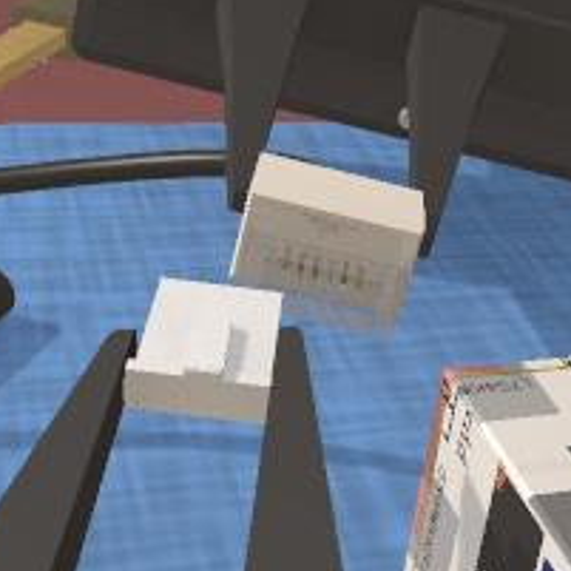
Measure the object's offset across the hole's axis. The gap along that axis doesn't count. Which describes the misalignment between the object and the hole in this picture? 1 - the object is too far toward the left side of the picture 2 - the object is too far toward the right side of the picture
1
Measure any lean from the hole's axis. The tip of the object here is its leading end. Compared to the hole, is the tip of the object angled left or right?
Left.
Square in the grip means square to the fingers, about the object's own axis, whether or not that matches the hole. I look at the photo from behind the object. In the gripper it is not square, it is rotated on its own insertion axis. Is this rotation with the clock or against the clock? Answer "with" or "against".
with
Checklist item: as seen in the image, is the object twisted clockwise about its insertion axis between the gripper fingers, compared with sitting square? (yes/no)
Yes
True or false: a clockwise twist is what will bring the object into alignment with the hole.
True
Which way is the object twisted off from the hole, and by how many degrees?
Counterclockwise, 6°
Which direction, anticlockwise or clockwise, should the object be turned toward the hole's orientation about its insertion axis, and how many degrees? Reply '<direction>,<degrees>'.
clockwise,6
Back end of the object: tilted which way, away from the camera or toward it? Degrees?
Away from the camera, 2°
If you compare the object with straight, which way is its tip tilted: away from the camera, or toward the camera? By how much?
Toward the camera, 2 degrees
